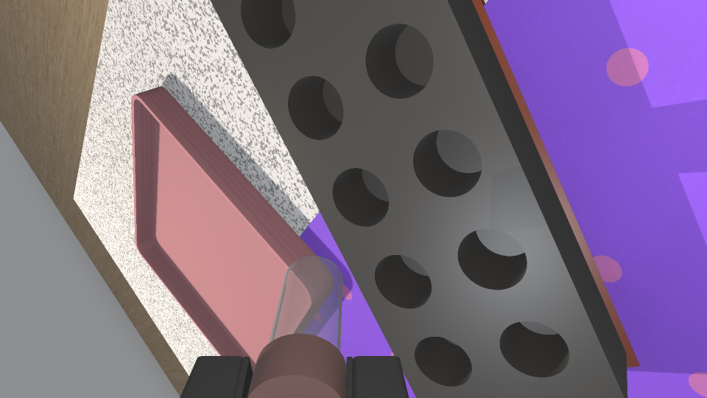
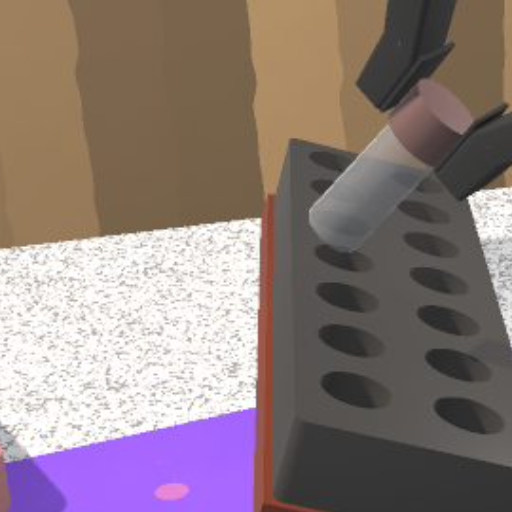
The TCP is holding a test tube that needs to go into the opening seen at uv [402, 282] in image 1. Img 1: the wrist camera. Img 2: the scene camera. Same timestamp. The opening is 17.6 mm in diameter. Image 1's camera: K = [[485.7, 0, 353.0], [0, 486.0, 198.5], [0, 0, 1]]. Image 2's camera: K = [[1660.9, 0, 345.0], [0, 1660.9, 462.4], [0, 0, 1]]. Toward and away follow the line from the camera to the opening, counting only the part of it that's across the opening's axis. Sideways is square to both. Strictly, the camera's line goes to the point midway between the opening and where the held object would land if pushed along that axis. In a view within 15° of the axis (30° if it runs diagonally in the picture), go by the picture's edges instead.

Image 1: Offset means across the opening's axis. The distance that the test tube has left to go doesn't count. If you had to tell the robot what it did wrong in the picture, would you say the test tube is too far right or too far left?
I'd say it's too far left.
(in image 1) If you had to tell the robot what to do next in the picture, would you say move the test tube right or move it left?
I'd say move it right.
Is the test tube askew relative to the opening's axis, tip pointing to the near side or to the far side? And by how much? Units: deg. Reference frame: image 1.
Far side, 16.2°
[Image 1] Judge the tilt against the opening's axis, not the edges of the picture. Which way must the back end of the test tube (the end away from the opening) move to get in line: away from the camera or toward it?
Away from the camera
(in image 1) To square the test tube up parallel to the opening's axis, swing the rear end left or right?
Left
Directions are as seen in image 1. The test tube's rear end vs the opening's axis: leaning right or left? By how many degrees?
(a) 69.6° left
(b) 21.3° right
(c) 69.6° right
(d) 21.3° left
b
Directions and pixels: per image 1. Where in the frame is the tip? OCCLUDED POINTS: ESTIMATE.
[314, 279]
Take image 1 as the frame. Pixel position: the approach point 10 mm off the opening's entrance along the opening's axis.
[388, 300]
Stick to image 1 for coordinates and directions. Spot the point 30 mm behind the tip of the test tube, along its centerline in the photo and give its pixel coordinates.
[303, 358]
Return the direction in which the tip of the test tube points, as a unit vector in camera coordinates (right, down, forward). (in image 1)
[0.00, -0.39, 0.92]
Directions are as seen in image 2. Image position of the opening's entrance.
[351, 340]
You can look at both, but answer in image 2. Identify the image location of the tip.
[330, 231]
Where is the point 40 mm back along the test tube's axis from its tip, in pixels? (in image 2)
[434, 120]
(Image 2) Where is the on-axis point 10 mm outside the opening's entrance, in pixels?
[362, 304]
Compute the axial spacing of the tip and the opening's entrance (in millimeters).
21 mm
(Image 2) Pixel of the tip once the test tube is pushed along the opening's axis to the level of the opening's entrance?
[309, 306]
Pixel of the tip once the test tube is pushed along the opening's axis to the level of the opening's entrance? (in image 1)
[350, 244]
